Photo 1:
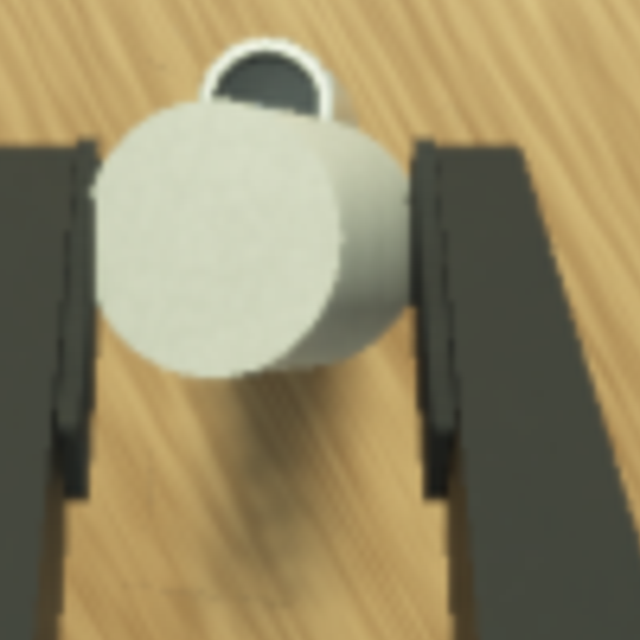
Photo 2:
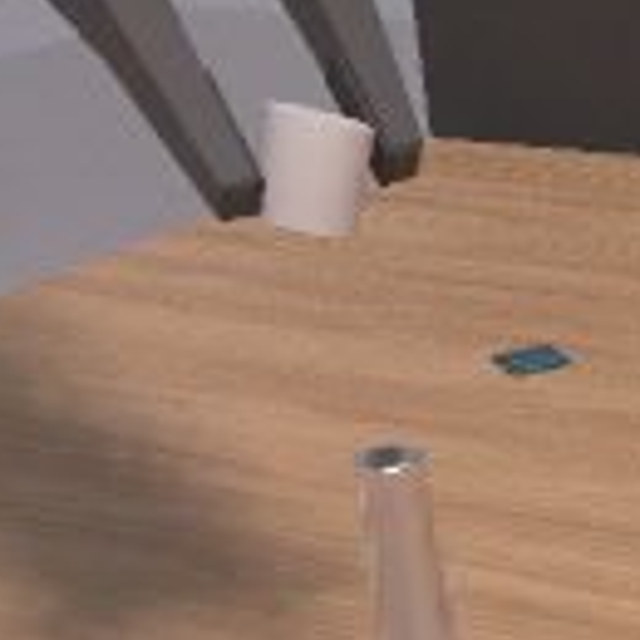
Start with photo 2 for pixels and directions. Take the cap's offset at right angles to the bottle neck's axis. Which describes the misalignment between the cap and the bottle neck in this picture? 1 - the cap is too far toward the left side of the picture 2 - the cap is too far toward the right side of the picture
1
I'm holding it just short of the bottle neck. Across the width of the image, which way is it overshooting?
To the left.
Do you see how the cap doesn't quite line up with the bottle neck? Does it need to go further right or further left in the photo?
It needs to go further right.
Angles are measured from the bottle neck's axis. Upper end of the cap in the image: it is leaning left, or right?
right
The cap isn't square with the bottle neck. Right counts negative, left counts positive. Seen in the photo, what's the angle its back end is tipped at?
-19°
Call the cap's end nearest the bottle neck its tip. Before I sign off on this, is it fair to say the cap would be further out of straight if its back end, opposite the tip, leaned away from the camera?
Yes
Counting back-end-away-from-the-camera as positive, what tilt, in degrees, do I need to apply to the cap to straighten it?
-6 degrees
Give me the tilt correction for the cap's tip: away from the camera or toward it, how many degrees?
Away from the camera, 6°
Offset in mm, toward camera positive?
-9 mm
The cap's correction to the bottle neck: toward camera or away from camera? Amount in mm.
Toward camera, 9 mm.
